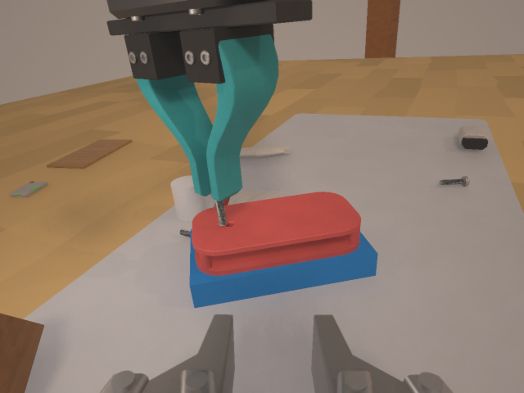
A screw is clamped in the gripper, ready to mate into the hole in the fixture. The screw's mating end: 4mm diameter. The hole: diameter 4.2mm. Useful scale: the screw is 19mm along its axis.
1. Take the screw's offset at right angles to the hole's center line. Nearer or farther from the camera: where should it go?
farther

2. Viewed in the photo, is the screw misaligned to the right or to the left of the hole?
Left
